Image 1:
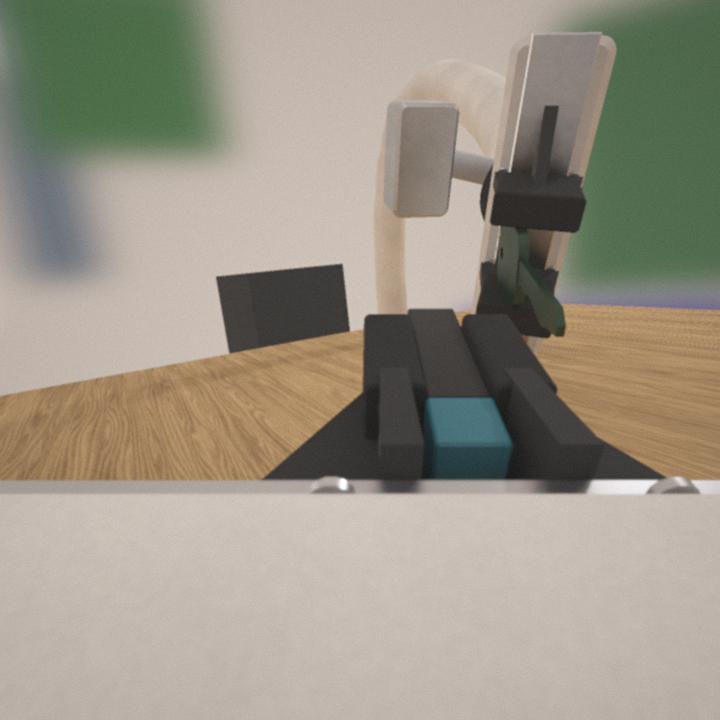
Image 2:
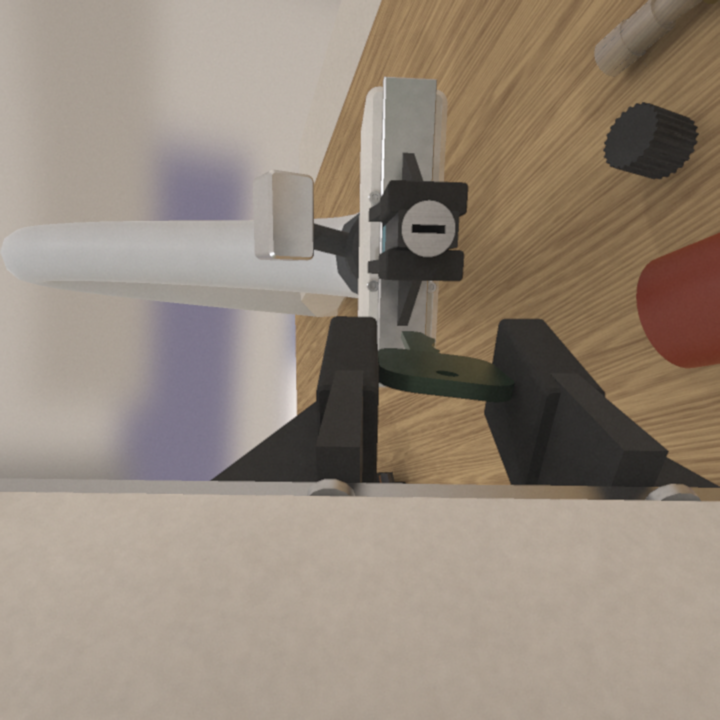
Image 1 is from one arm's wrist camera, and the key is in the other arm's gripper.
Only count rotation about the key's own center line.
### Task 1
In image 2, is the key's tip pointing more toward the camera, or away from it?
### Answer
away
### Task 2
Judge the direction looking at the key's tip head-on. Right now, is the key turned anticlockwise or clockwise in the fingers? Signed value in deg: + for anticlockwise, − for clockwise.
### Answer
+6
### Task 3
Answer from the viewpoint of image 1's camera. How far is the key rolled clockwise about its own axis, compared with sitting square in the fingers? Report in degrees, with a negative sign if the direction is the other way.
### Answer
-6
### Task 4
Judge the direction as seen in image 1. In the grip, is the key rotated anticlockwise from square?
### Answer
yes
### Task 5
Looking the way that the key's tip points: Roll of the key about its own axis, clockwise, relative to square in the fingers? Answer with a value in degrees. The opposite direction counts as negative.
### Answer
+6
